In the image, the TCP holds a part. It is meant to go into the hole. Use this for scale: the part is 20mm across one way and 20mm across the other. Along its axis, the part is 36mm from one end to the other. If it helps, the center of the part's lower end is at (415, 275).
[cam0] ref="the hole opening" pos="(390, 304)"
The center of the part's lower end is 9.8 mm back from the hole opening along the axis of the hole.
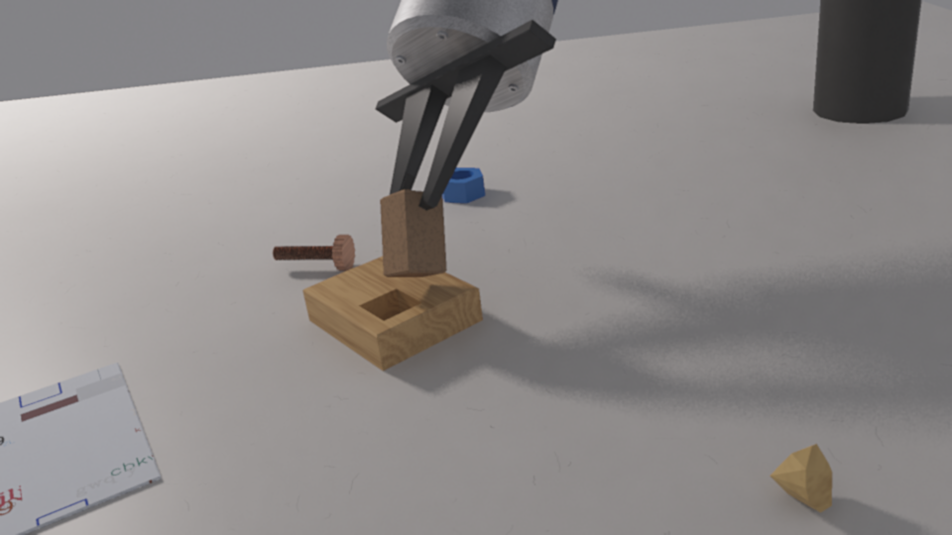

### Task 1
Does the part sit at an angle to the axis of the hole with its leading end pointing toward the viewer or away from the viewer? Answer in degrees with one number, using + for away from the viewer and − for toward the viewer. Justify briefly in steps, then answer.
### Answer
If it were straight, the part would be seen about 64° from end-on
It's seen about 95° from end-on
Its tail end leans 95 - 64 = 31° away from the viewer, so its leading end points toward the viewer
Final answer: -31
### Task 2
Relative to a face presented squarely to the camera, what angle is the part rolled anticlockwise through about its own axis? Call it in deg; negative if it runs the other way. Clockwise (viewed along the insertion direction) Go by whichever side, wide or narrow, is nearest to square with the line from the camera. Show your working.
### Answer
Across its leading end, its midline runs from (397, 275) to (432, 275)
Square to the camera, that would run from (394, 276) to (435, 274)
So it's rolled about 34° anticlockwise
Final answer: 34
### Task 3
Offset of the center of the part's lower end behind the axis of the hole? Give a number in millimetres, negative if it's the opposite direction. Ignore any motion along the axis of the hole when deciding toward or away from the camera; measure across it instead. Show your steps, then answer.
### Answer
Leading end at (415, 275), hole at (390, 304)
Gap along the axis ≈ 9.8 mm
Pushed straight in, it lands at (418, 294)
Its miss has a component of 4.7 px away from the viewer
Scale that way ≈ 1.07 px/mm
Offset = 4.7 / 1.07 = 4.4 mm
Final answer: 4.4
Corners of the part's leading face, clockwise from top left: (386, 277), (409, 272), (443, 273), (420, 277)
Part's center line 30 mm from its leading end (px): (411, 207)
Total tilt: 32°
